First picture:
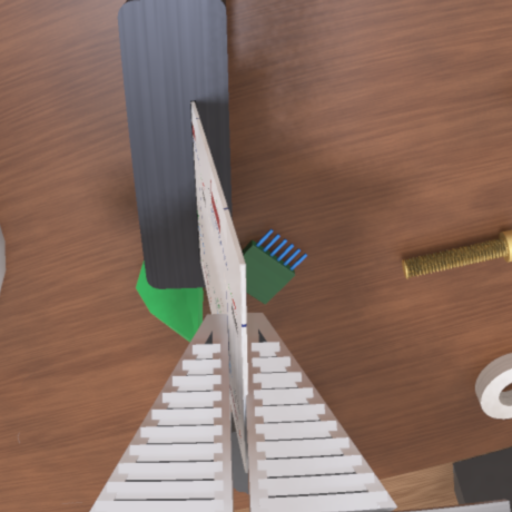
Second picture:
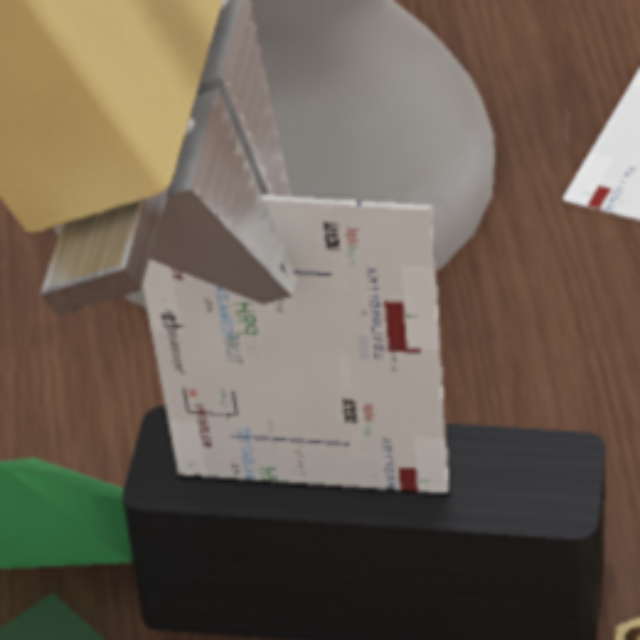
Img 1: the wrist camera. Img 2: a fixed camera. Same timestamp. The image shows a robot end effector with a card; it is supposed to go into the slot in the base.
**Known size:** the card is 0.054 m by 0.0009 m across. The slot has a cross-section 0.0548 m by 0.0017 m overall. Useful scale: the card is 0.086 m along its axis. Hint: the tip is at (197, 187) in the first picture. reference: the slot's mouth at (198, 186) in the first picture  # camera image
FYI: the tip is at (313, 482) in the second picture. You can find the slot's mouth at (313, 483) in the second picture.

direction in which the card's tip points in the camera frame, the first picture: [-0.17, -0.60, 0.78]
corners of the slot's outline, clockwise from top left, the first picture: (190, 102), (196, 102), (205, 260), (200, 260)
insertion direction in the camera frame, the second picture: [0.02, 0.72, 0.69]
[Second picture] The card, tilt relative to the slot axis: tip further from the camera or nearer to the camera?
further
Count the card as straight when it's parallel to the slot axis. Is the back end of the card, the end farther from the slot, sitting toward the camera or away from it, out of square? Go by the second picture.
Toward the camera
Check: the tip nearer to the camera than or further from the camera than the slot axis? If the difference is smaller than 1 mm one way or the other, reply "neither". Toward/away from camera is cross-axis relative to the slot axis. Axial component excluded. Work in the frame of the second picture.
neither
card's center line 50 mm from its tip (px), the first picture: (219, 279)
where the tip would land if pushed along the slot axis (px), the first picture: (197, 186)
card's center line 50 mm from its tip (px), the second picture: (293, 325)
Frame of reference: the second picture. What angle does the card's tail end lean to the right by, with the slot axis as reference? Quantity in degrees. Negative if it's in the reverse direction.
-1
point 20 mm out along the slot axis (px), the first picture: (195, 218)
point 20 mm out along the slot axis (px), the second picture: (307, 413)
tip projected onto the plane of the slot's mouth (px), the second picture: (313, 483)
